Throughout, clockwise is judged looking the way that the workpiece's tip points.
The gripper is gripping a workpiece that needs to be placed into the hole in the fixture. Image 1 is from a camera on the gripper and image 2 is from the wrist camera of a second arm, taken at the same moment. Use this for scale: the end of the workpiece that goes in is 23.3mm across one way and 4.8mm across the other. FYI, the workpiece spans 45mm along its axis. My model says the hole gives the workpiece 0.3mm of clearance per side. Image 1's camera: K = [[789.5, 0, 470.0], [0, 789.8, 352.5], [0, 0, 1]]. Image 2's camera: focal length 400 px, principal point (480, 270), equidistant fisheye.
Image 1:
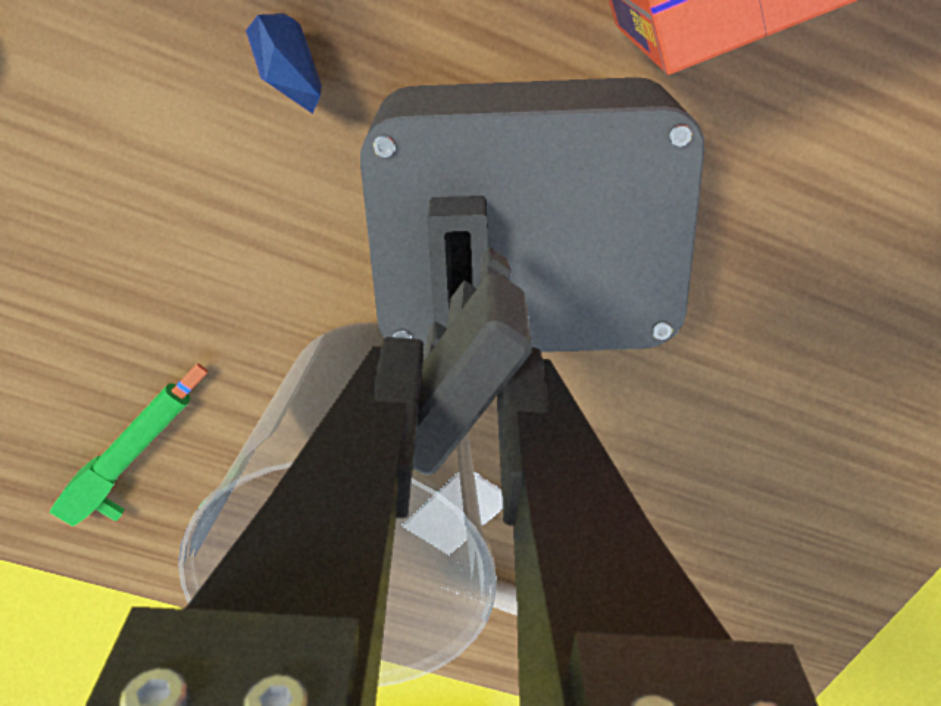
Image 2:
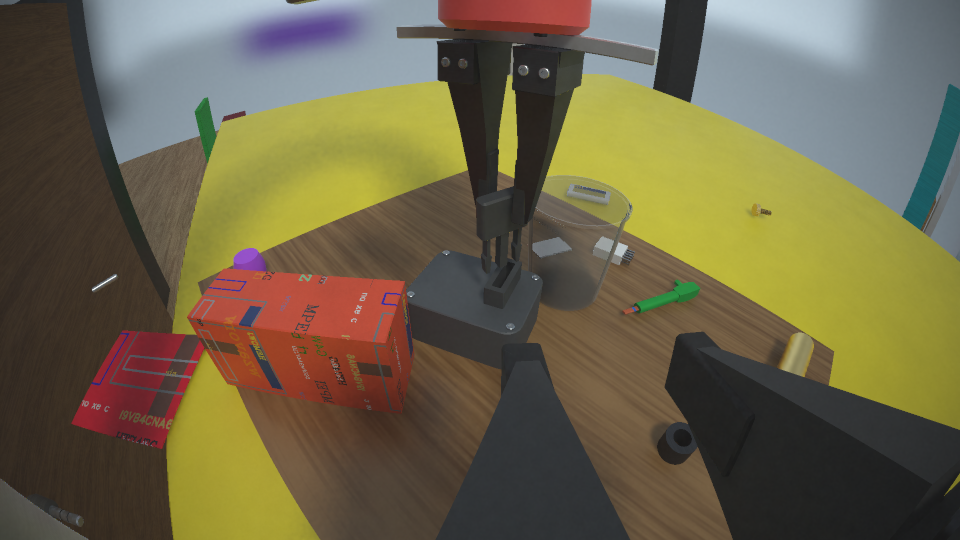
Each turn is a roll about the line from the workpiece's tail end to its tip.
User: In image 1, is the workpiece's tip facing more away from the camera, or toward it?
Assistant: away

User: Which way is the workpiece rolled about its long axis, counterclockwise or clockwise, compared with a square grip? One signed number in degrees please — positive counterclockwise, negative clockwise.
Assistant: -30
